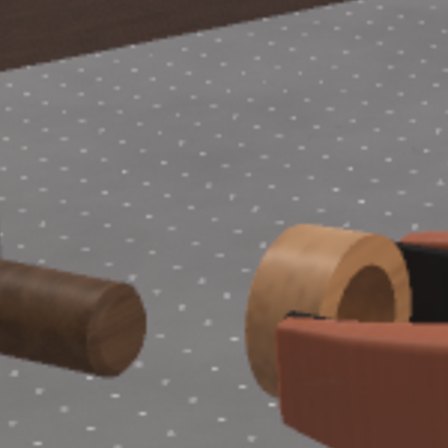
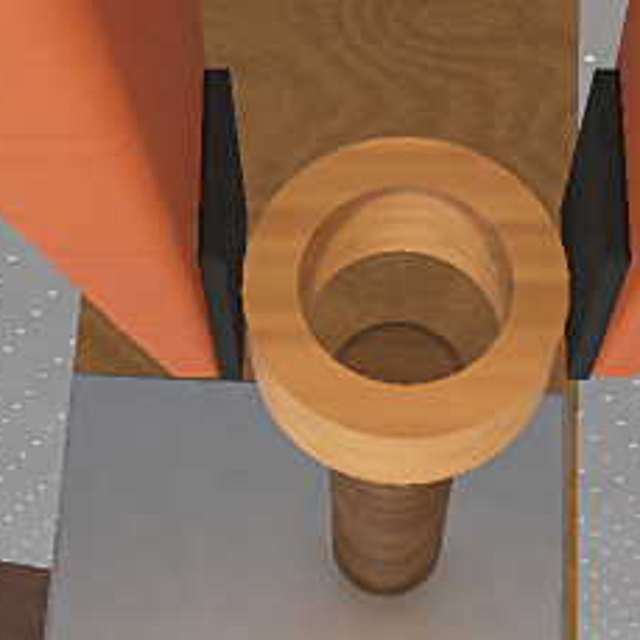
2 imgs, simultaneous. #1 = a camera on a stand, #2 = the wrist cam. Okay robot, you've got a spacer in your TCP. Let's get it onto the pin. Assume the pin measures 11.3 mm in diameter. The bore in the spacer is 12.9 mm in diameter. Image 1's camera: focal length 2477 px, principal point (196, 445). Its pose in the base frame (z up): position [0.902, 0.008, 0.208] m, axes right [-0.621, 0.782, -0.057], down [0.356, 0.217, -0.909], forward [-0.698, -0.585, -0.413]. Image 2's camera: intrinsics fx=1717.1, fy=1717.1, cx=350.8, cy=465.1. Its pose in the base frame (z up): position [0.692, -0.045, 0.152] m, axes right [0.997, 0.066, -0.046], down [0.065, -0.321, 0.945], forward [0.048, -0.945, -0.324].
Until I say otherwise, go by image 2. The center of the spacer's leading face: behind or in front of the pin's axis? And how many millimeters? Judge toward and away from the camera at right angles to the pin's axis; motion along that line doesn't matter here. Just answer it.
In front, 6.7 mm
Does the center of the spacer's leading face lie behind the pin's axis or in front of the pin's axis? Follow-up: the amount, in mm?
In front, 6.7 mm
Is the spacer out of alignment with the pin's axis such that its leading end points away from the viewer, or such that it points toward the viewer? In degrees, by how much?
Away, 1°
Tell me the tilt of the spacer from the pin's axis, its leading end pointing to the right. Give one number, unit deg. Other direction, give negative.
0
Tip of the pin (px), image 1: (123, 332)
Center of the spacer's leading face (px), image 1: (292, 311)
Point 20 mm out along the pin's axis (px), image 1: (267, 362)
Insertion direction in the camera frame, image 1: [-0.82, -0.19, 0.54]
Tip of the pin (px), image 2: (397, 381)
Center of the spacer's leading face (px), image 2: (401, 341)
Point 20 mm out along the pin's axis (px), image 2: (405, 271)
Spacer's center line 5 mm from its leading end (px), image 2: (403, 311)
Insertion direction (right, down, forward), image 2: [0.00, 0.32, 0.95]
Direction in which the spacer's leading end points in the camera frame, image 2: [0.00, 0.30, 0.95]
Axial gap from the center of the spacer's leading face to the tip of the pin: 23.5 mm
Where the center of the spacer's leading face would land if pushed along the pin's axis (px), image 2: (393, 461)
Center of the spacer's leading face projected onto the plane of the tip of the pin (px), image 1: (120, 277)
